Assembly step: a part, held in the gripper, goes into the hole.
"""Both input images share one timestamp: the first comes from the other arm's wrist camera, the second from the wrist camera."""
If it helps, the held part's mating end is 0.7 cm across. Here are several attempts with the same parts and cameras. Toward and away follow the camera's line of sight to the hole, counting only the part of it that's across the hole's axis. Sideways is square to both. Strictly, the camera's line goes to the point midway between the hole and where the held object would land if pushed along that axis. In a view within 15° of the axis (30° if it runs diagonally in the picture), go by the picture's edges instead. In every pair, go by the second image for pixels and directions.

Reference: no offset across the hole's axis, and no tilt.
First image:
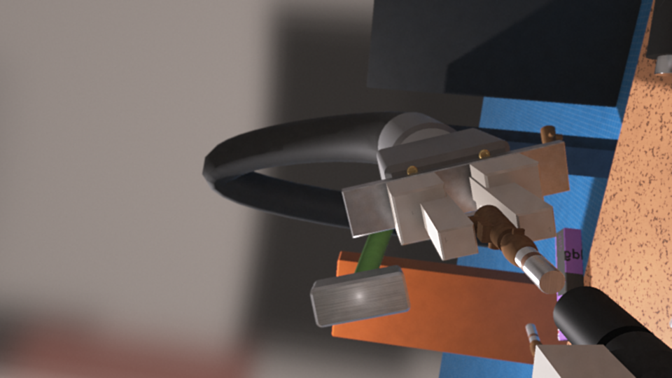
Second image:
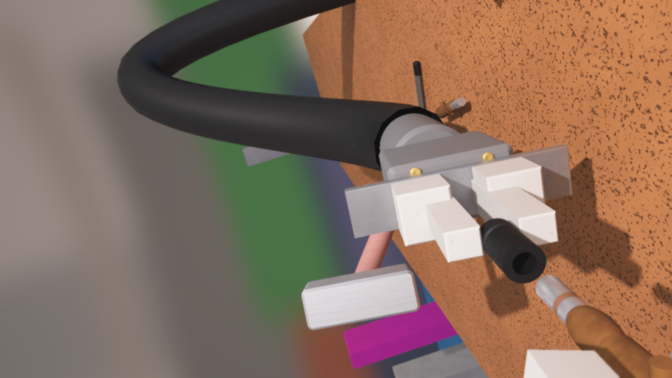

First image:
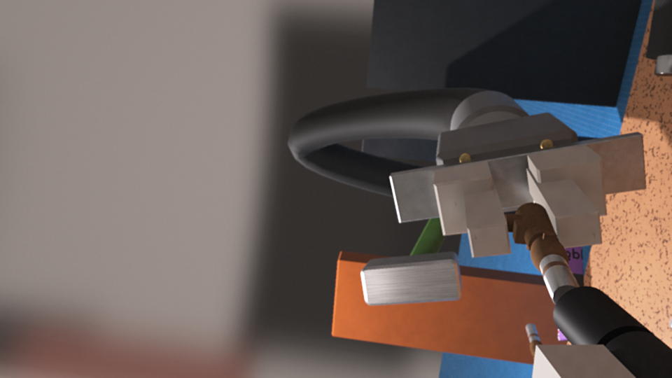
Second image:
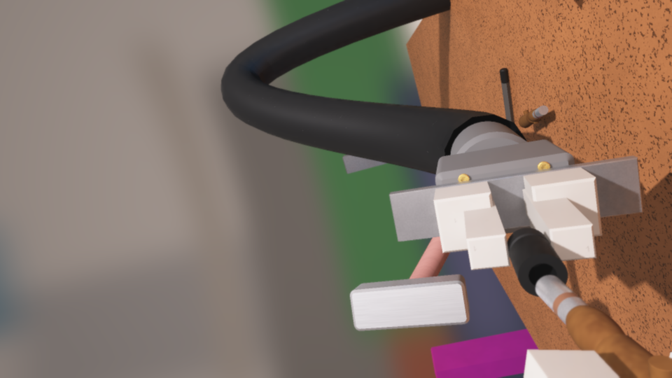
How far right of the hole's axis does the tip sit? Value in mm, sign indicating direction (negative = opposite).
-0.1
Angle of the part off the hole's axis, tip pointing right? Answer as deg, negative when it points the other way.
-11
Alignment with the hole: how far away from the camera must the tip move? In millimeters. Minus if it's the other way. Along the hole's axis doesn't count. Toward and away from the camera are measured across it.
-0.1

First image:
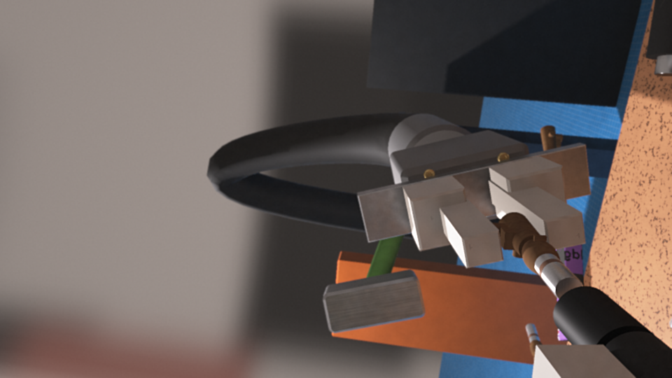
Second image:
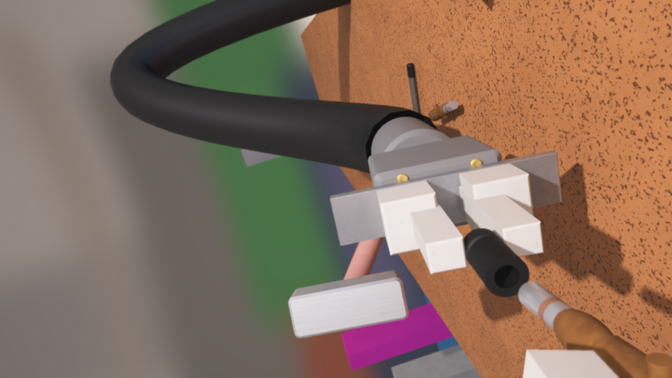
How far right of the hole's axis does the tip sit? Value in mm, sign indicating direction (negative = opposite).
+1.8
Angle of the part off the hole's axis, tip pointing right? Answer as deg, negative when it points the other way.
-6
